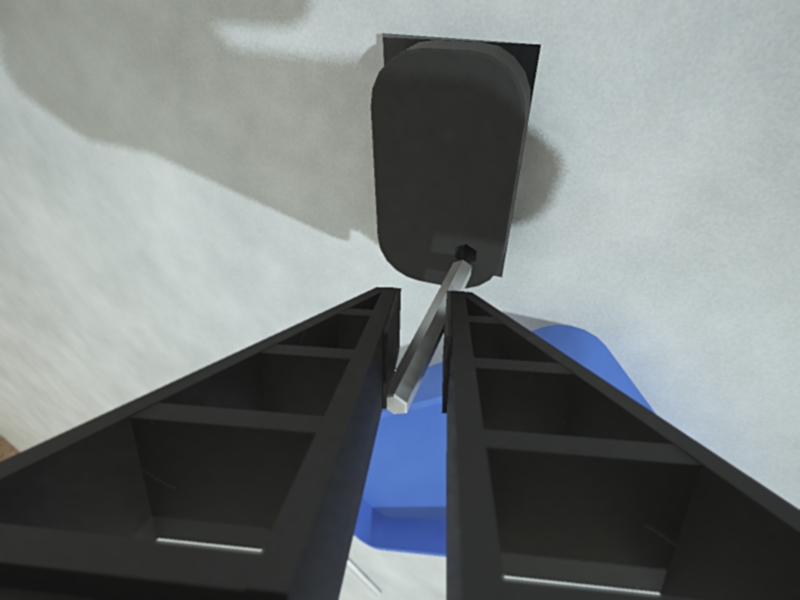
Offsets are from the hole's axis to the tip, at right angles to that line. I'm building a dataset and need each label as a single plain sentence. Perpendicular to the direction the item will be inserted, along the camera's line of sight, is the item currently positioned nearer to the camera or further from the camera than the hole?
It is positioned further from the camera.

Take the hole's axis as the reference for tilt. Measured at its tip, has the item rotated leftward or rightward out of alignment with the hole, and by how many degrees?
Rightward, 2.2°
